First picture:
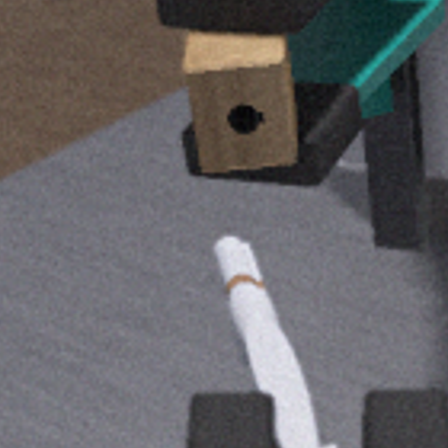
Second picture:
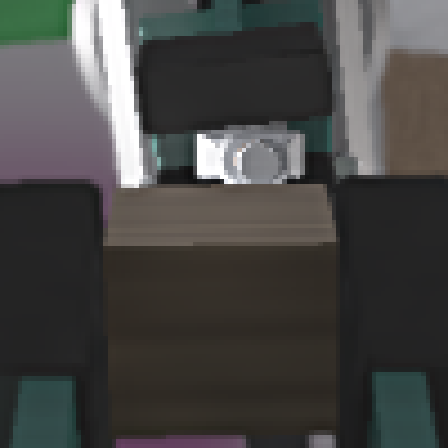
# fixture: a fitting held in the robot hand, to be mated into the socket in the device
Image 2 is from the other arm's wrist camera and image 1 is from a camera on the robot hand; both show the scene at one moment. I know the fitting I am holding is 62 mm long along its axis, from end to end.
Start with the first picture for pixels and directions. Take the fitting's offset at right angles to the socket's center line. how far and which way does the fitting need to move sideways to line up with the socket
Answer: 0.7 mm right
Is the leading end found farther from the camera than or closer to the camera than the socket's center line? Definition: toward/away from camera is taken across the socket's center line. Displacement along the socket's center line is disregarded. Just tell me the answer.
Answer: farther
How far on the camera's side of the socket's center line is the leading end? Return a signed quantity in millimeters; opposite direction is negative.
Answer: -3.6
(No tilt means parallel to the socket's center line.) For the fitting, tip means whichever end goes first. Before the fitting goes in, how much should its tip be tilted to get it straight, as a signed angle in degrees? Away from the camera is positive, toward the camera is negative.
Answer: -3°
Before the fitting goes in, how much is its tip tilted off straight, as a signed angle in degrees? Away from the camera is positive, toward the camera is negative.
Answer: +3°
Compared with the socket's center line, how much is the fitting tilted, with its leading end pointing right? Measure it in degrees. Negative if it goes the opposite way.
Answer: -11
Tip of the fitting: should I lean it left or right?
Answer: Right.
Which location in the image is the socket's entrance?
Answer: [243, 119]
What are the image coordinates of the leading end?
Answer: [229, 250]
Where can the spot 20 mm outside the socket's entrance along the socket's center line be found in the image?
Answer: [239, 187]
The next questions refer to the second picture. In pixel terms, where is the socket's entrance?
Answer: [223, 275]
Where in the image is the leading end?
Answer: [259, 165]
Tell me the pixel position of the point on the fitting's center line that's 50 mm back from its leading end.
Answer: [246, 151]
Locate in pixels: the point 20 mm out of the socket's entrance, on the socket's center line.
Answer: [221, 209]
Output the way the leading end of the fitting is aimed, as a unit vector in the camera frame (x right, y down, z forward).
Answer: [0.05, 0.13, -0.99]
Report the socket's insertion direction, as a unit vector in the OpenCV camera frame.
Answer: [0.04, 0.32, -0.95]
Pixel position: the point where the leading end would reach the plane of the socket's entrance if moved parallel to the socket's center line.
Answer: [268, 255]
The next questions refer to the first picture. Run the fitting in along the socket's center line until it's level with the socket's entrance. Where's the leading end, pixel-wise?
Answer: [236, 143]
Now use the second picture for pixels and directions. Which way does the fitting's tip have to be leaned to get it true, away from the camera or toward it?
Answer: Away
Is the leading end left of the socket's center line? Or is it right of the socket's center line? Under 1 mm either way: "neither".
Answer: right
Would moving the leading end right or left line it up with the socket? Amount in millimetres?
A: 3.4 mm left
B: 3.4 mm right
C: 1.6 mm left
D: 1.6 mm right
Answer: A
